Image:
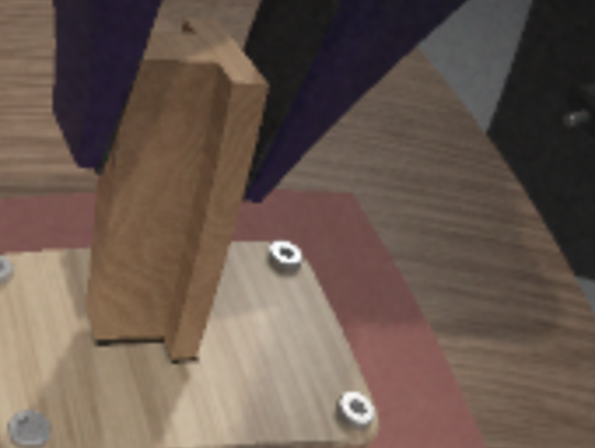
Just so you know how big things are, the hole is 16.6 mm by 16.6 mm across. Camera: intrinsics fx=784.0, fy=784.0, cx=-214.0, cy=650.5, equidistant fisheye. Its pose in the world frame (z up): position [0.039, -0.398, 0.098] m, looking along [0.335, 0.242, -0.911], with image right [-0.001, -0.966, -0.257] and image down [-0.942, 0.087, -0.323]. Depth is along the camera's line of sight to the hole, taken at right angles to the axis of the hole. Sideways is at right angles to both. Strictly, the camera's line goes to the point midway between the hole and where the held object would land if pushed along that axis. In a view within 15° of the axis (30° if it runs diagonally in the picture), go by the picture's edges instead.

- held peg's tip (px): (137, 321)
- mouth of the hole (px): (139, 326)
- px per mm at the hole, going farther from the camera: 4.3
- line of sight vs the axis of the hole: 43.2 deg
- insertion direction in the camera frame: [0.26, 0.32, 0.91]
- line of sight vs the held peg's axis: 43.2 deg
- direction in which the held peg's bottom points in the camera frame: [0.23, 0.31, 0.92]
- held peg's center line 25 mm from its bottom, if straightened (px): (152, 203)
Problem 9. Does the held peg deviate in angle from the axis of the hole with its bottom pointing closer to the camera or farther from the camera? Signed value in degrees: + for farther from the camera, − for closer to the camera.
0.4
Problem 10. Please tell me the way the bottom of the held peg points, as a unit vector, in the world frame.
[0.02, 0.03, -1.00]
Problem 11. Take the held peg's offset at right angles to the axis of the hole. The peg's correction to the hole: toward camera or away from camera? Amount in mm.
Away from camera, 1.3 mm.
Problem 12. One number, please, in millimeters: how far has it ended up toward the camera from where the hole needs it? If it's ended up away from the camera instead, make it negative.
+1.3 mm
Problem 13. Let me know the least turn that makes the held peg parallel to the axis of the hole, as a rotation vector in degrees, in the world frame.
[-2, 1, 0]
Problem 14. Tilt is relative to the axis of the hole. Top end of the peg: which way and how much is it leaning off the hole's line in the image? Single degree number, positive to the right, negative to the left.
2.0°
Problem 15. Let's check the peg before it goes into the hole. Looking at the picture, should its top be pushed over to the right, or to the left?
Left
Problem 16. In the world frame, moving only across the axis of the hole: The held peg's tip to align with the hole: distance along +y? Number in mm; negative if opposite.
-1.0
